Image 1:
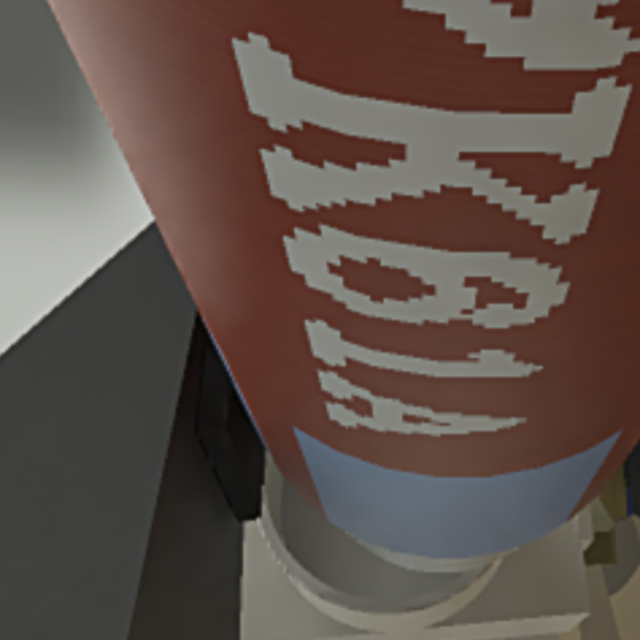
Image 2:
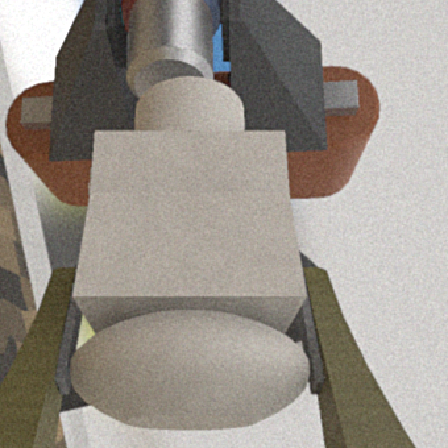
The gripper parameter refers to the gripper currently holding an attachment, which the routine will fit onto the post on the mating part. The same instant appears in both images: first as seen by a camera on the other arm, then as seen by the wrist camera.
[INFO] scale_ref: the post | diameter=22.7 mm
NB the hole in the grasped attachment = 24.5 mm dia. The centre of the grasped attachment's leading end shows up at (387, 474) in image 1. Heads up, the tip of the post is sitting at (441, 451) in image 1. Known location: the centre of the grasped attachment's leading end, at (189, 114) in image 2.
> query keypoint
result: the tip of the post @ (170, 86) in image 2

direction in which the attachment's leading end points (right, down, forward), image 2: [0.00, -0.94, 0.35]
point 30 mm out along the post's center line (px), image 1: (436, 520)
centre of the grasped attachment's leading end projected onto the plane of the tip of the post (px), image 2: (189, 84)
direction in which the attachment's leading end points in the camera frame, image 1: [0.03, -0.35, -0.93]
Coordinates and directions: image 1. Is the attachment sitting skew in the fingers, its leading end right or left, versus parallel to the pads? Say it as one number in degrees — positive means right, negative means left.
0.0
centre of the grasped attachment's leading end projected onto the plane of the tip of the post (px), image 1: (385, 448)
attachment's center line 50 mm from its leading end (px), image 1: (397, 561)
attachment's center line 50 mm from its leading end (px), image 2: (189, 301)
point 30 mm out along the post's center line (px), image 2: (168, 186)
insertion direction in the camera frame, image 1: [0.03, -0.35, -0.93]
